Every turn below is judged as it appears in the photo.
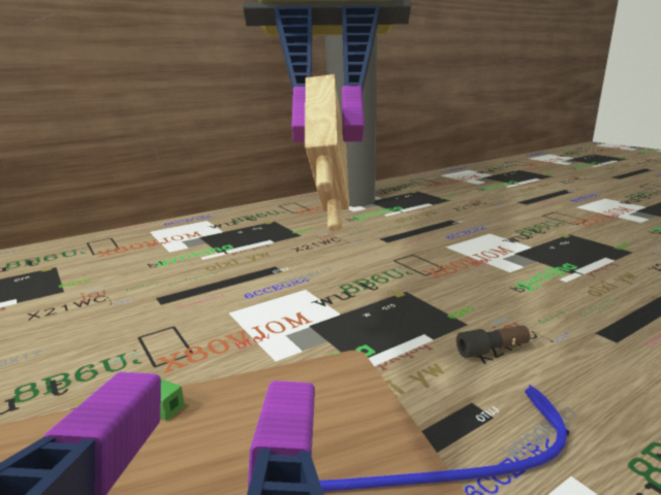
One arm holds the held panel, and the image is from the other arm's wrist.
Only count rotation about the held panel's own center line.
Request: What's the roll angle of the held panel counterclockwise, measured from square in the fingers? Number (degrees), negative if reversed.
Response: 8
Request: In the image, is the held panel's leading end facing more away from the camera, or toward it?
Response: Toward
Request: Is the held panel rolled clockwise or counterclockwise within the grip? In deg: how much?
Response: 8° counterclockwise
